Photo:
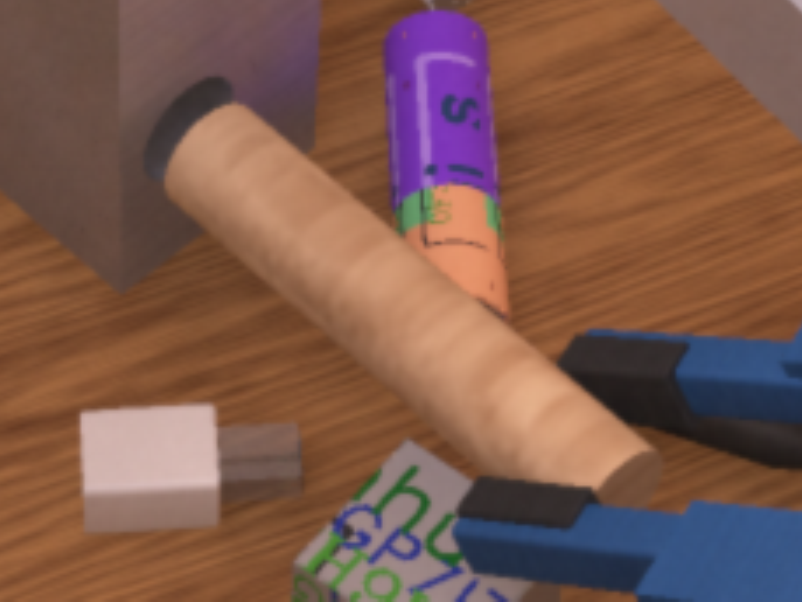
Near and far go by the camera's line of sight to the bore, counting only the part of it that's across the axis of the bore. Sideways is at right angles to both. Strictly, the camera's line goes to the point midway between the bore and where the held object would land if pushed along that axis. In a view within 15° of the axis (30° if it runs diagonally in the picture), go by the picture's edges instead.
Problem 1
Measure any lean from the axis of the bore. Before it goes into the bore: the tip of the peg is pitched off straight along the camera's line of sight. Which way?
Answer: Away from the lens
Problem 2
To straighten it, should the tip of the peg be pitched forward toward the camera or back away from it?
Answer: The tip should be pitched forward toward the camera.
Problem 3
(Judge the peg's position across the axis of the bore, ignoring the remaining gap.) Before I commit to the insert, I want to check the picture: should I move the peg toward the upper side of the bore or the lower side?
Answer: Move it toward the upper side in the picture.
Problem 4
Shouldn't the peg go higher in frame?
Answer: Yes
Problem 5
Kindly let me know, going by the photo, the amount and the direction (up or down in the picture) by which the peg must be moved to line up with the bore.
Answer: Up, 1.1 mm
